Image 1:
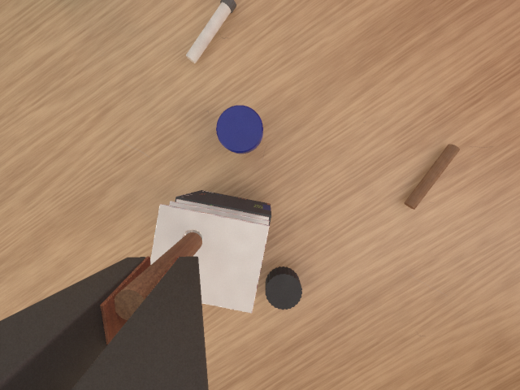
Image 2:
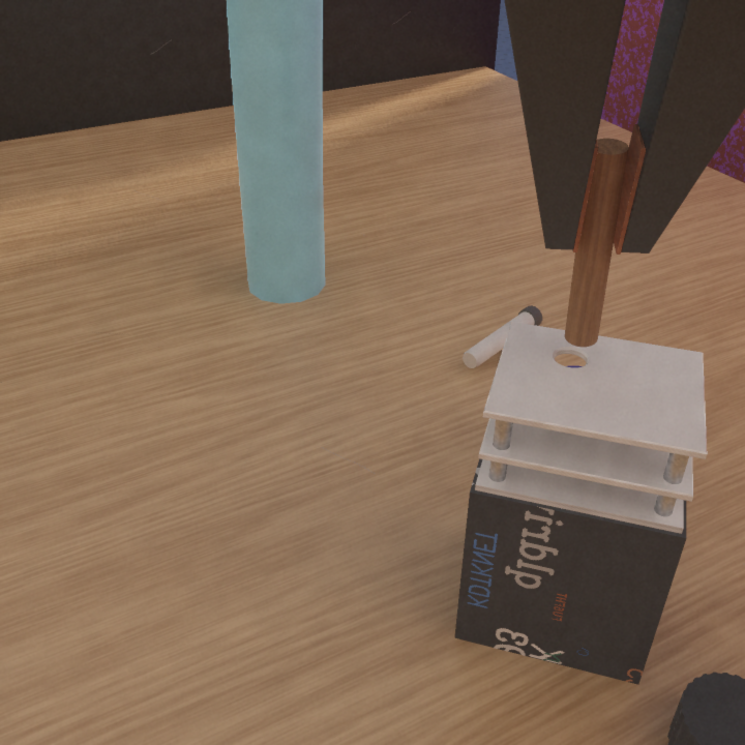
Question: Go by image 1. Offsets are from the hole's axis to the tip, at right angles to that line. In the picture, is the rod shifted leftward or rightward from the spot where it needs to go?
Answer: It's shifted rightward.
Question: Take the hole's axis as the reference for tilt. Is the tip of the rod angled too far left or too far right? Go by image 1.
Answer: Too far right
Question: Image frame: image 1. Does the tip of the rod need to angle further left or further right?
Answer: Further left
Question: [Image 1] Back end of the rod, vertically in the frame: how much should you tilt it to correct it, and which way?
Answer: 4°, up
